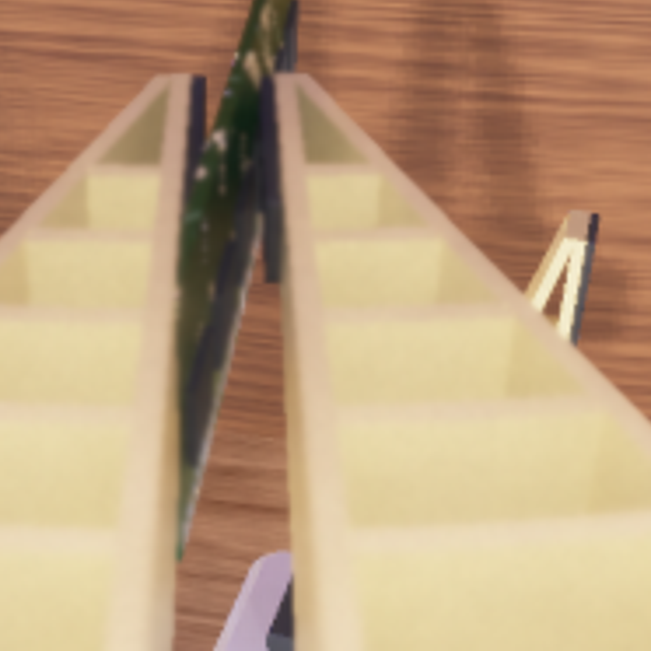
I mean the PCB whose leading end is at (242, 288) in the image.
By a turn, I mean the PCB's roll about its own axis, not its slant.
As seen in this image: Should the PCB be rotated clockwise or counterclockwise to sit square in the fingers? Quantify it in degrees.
Counterclockwise, 9 deg
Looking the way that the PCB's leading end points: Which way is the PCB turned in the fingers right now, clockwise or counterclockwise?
Clockwise
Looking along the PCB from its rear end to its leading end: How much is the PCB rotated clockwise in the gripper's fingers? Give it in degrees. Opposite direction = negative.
9
